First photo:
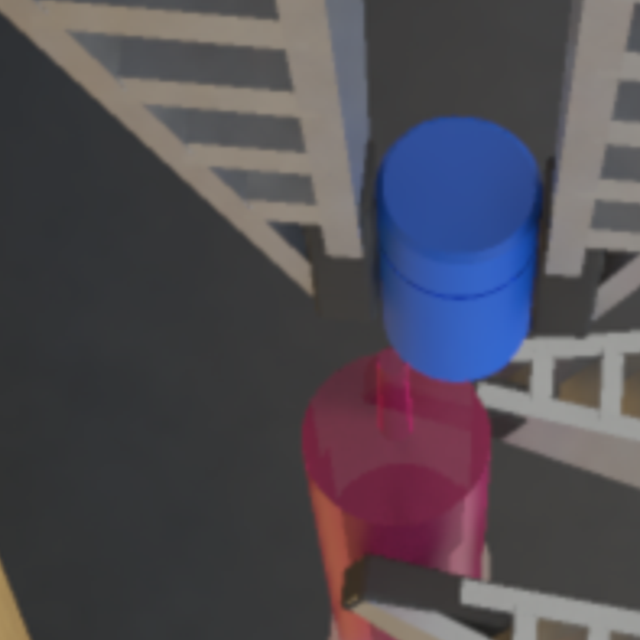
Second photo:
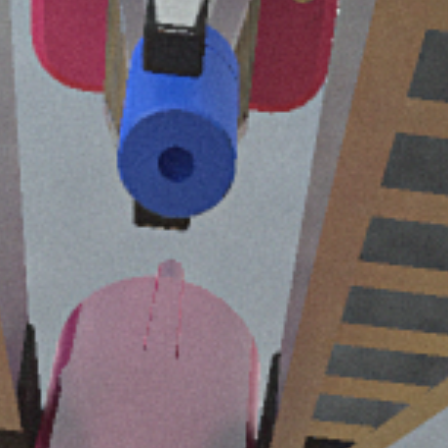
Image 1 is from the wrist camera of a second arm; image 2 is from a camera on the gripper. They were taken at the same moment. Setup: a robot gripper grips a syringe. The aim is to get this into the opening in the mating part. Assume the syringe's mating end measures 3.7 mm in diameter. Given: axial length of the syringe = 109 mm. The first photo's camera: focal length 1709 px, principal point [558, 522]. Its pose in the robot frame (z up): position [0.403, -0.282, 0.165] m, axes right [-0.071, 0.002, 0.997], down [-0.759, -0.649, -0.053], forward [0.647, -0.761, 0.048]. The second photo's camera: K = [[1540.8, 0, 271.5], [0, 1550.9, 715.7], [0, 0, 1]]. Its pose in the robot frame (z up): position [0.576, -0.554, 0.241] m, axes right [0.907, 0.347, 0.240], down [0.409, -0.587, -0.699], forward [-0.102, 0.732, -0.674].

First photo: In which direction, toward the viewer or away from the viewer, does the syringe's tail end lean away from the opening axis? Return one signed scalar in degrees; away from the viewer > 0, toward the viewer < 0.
-1.3

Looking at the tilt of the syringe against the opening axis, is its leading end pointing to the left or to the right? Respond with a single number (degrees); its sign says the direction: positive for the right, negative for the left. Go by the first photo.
0.0

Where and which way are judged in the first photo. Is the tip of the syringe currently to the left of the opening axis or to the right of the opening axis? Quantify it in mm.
Left, 6 mm

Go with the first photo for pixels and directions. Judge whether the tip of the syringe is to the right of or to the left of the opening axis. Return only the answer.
Left

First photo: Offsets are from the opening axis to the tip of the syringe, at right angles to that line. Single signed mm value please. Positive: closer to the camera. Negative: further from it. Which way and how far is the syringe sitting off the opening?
-1

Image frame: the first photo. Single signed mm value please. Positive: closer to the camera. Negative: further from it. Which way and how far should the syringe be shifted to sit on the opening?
1
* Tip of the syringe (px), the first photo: [391, 361]
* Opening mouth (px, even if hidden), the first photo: [456, 316]
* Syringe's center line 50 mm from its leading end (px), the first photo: [402, 532]
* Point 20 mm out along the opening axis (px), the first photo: [454, 400]
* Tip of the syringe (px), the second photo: [171, 271]
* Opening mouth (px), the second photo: [176, 164]
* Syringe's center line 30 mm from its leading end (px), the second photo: [150, 430]
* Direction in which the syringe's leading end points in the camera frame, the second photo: [0.02, -0.72, 0.70]
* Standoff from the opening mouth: 12 mm
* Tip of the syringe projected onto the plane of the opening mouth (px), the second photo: [175, 217]
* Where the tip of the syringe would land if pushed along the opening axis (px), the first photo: [388, 307]

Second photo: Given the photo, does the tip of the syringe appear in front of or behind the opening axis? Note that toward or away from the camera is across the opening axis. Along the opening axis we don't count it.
Behind
